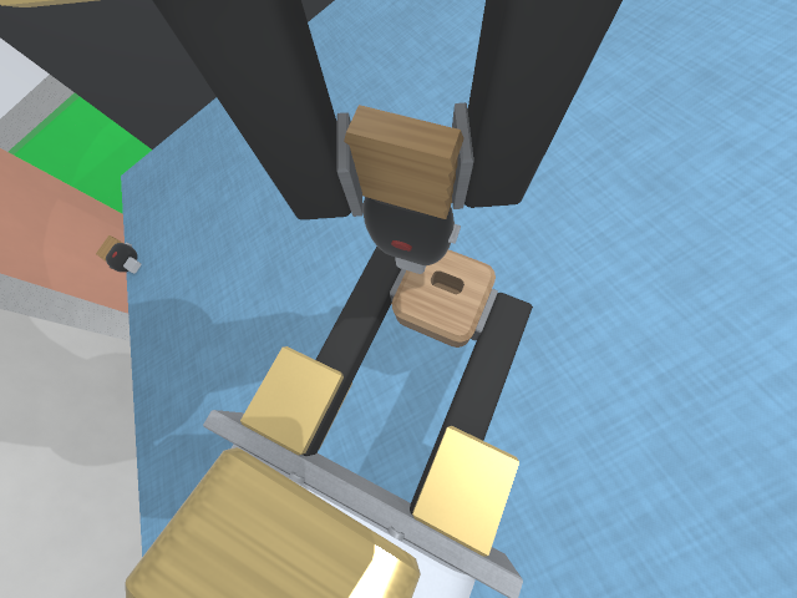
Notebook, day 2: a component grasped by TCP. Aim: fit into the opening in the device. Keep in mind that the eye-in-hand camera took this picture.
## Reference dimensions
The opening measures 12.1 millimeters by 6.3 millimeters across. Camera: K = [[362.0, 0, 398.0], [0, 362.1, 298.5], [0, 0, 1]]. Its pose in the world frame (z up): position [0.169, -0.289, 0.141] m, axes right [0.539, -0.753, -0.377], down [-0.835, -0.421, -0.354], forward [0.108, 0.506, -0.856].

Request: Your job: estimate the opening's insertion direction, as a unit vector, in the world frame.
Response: [-0.07, 0.31, -0.95]

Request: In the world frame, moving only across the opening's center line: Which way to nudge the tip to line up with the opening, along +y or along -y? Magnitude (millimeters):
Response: 13.2 mm -y

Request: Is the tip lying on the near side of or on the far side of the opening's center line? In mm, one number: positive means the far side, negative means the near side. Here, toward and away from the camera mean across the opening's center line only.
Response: 5.7

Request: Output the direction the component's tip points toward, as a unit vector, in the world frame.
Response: [-0.10, 0.33, -0.94]

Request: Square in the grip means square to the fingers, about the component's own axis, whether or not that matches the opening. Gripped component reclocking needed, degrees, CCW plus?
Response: +22°

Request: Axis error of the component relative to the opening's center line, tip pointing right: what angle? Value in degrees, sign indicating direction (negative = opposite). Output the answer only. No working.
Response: -2

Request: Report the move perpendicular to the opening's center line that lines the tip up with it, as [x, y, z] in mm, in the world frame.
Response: [2.4, -13.2, -4.4]
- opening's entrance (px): [447, 282]
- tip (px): [411, 265]
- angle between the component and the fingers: 0°
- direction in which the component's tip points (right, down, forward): [0.06, 0.28, 0.96]
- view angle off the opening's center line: 18°
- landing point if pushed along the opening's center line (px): [411, 268]
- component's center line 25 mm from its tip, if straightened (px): [406, 235]
